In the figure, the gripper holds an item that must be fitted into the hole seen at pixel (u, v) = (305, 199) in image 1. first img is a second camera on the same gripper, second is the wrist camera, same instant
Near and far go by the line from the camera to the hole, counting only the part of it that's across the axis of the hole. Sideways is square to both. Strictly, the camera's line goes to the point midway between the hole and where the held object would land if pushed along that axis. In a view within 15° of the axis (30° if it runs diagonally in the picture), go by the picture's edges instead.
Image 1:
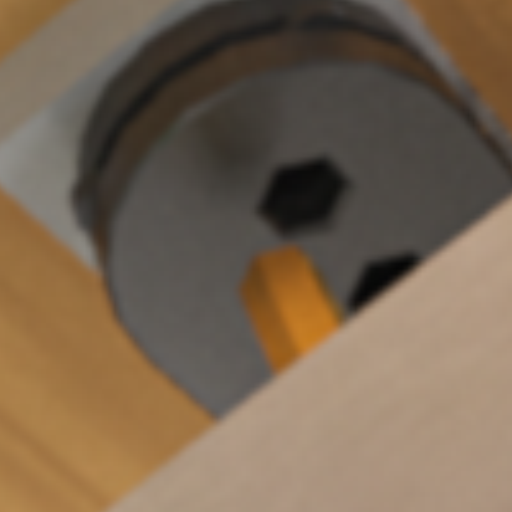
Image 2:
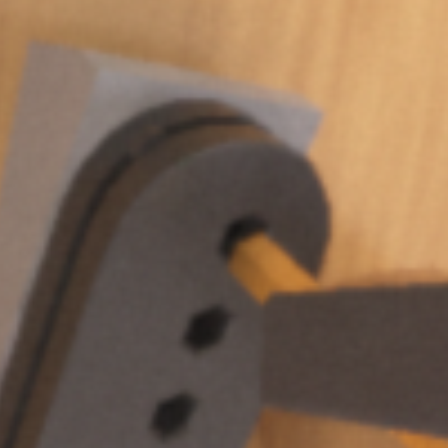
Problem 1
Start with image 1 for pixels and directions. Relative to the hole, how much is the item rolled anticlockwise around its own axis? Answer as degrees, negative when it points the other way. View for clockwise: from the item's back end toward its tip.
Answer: 0
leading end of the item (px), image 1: (277, 276)
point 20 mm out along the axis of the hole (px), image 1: (382, 346)
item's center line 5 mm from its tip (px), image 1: (295, 314)
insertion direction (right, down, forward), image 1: [-0.34, -0.65, 0.68]
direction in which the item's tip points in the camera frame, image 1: [-0.34, -0.65, 0.68]
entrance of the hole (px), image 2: (246, 240)
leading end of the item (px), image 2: (250, 257)
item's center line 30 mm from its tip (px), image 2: (397, 397)
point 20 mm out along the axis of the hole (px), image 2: (333, 323)
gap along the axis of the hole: 7.4 mm
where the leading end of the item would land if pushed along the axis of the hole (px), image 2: (220, 228)
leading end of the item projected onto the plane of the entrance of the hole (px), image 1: (252, 224)
